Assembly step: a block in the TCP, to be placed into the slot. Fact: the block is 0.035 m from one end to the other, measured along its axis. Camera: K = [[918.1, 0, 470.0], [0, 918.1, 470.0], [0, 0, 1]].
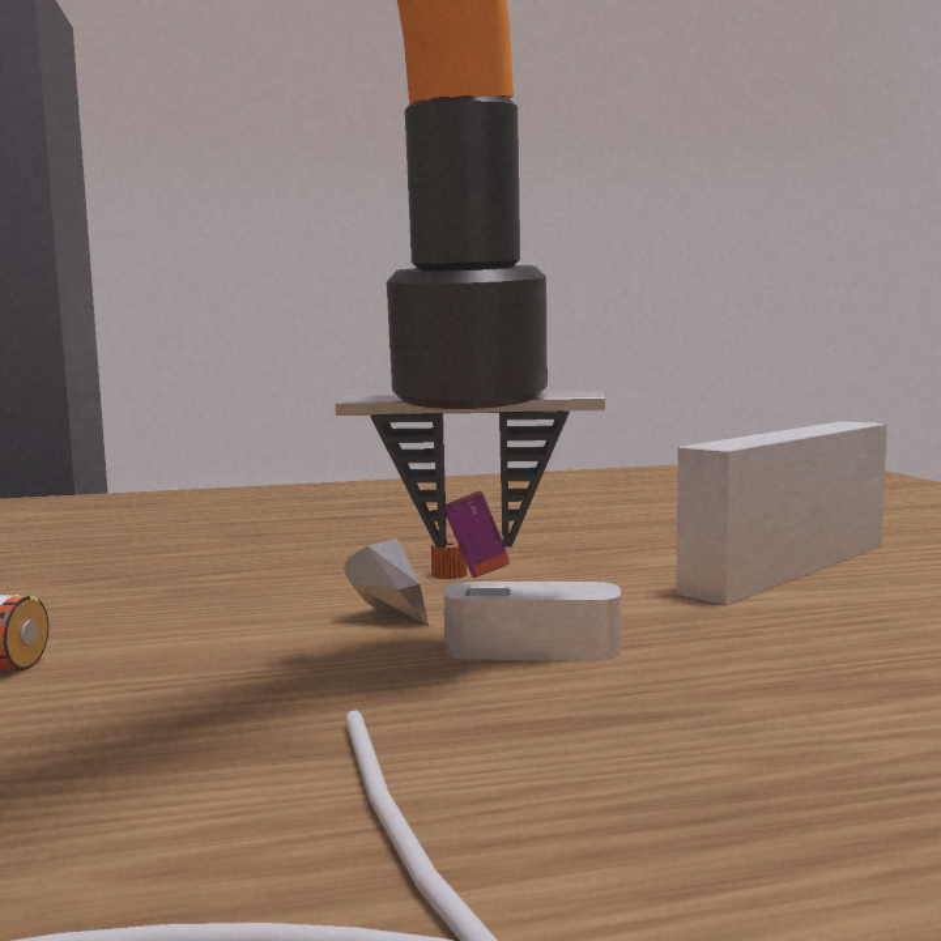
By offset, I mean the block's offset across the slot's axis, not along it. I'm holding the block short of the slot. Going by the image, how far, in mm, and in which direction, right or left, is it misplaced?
2 mm, right

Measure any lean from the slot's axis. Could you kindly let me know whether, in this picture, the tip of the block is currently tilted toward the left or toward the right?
The tip is tilted toward the right.

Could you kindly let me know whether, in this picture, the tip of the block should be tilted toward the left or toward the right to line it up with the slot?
The tip should be tilted toward the left.
